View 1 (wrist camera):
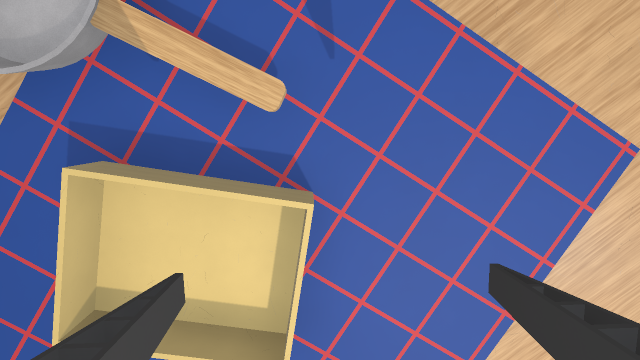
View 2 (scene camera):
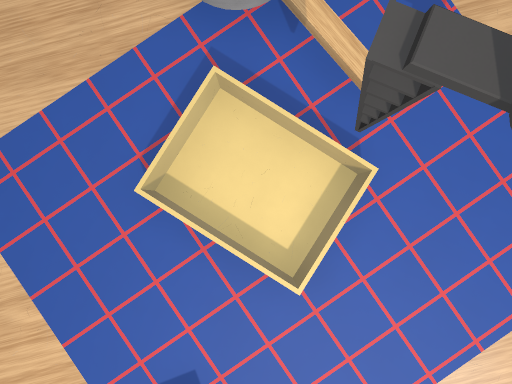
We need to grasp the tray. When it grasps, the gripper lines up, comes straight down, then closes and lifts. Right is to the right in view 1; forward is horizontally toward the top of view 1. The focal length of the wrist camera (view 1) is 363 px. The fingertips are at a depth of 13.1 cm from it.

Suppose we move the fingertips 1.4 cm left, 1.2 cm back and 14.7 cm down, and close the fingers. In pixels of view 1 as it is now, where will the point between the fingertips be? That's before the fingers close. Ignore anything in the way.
[304, 216]

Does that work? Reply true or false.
true

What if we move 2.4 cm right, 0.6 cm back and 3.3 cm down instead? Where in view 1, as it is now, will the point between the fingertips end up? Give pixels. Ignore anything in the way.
[384, 264]

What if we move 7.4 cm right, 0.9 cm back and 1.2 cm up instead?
[560, 321]
